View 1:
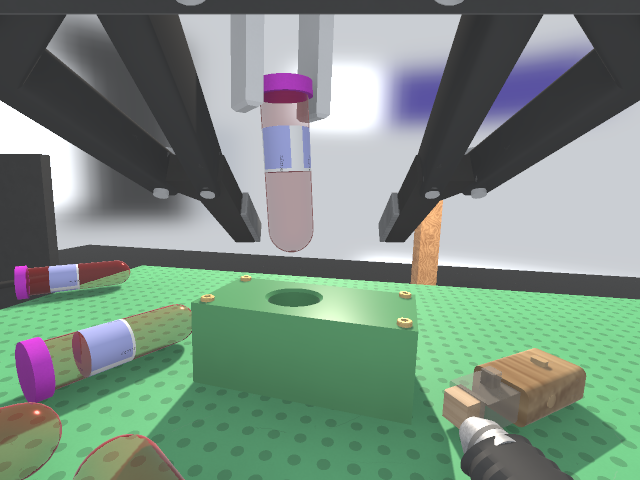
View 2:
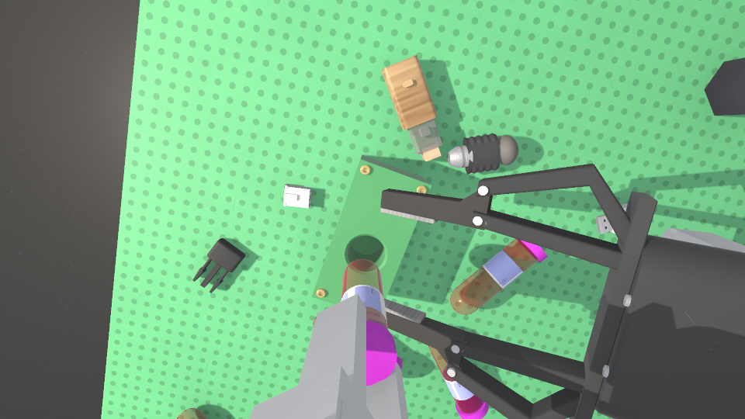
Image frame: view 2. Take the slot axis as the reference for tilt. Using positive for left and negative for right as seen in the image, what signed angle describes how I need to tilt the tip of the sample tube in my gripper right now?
-2.2°

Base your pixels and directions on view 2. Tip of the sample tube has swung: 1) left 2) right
1

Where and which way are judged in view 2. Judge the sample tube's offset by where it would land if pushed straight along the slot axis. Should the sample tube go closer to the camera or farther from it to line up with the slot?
Closer

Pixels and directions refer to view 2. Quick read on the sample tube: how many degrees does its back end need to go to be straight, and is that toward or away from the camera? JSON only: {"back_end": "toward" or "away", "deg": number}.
{"back_end": "toward", "deg": 3.9}

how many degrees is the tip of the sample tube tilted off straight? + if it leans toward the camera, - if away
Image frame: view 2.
+3.9°

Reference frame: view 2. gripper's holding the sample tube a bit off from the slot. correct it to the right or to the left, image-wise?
to the right

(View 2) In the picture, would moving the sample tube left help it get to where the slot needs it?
No

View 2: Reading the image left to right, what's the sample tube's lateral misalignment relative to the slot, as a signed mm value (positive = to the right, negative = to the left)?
-2.2 mm
